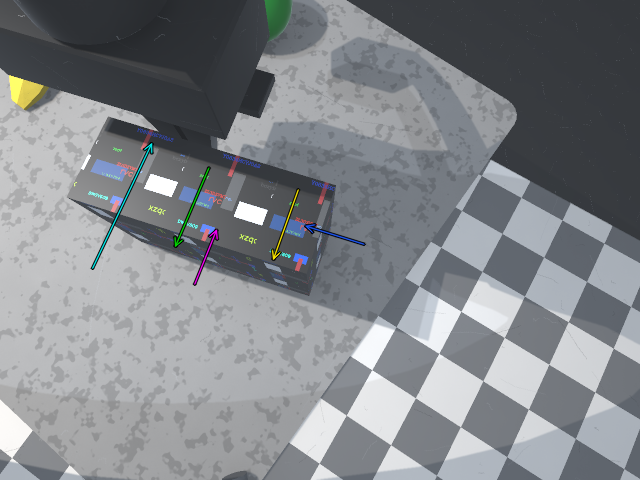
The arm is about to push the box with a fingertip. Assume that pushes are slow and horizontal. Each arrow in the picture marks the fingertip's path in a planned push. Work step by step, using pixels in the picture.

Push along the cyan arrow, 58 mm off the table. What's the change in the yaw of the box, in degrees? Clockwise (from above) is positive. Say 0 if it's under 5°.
Center of mass: (222, 218)
Path: (92, 268) to (151, 144)
Looking along the push, its line passes 60 mm left of the center of mass.
Pushing on the left turns it clockwise.
Answer: 39
